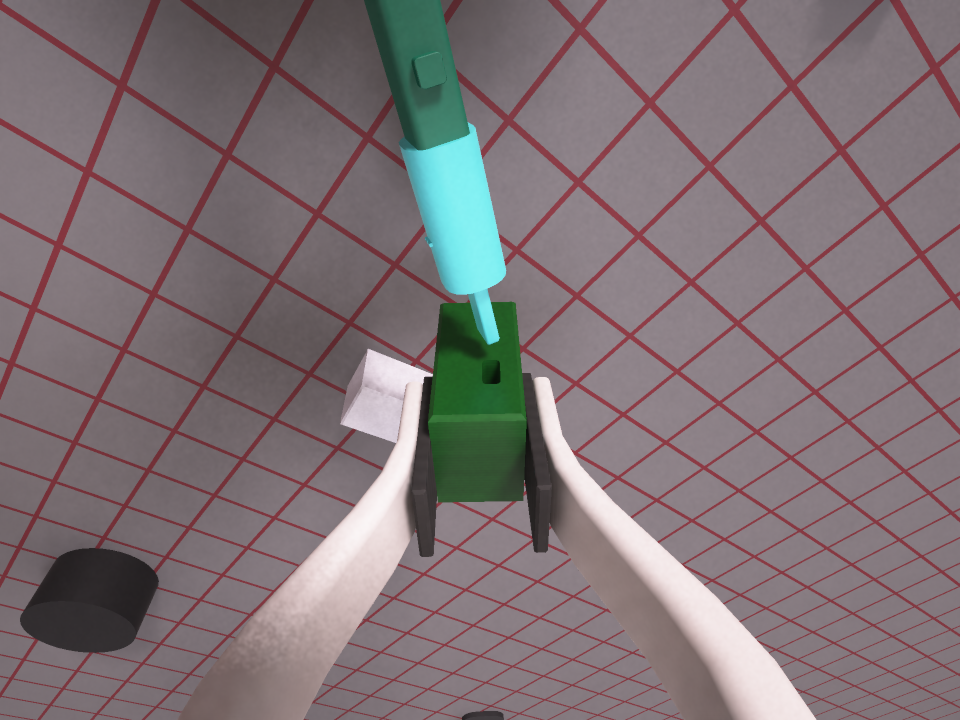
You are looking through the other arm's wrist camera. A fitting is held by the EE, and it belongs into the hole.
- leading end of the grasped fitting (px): [488, 335]
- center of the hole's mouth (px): [491, 371]
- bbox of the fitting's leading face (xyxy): [478, 326, 499, 345]
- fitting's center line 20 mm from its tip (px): [461, 232]
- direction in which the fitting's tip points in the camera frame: [0.22, 0.76, 0.61]
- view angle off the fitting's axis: 55°
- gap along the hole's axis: 5.0 mm
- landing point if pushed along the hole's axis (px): [489, 357]
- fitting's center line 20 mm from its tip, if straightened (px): [486, 229]
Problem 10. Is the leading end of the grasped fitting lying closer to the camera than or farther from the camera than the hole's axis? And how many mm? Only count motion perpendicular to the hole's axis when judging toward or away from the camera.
3.9 mm farther
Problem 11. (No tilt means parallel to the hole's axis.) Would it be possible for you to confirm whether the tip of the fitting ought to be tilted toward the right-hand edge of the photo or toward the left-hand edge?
It ought to be tilted toward the left-hand edge.
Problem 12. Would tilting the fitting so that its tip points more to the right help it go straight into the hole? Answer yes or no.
no
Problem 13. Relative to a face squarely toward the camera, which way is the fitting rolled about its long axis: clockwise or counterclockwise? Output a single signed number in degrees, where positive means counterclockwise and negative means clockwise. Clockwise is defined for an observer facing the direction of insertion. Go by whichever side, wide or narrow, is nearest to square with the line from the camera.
+12
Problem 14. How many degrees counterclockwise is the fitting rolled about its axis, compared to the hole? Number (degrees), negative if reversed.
+20
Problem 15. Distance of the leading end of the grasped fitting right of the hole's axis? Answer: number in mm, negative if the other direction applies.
-0.3
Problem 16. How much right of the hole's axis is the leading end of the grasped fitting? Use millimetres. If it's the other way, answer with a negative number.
-0.3
